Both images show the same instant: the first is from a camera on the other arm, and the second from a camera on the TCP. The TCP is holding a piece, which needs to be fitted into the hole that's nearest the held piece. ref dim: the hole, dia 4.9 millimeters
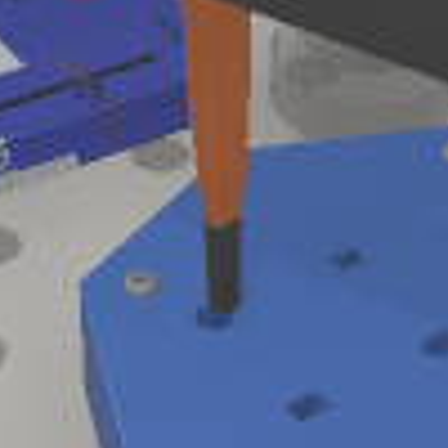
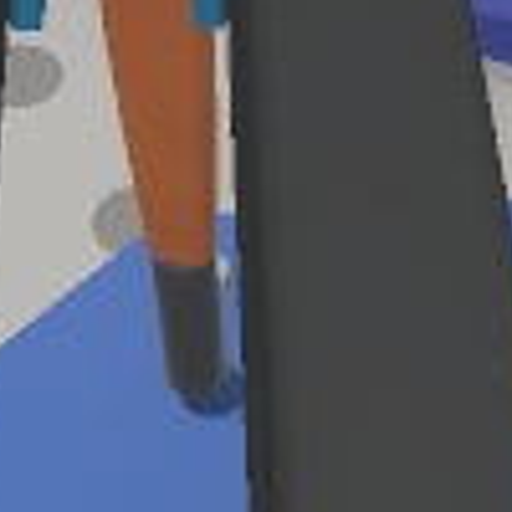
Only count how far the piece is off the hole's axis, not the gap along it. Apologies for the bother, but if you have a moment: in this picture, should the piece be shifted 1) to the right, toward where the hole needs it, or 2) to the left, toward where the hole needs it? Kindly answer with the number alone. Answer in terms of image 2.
1
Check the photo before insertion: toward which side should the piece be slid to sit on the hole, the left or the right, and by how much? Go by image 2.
The right, 1.1 mm
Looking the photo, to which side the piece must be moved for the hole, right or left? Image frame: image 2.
Right
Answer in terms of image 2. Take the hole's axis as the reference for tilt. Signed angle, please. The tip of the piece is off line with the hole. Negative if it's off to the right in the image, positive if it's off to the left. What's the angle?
-3.6°
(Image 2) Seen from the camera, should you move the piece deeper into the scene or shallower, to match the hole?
Deeper
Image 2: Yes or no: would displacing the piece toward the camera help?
No
